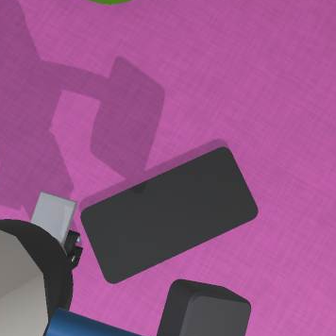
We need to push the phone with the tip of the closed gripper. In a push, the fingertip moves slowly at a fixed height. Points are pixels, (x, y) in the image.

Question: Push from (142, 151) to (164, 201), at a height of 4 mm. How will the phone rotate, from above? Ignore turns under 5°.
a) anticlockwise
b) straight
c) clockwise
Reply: b
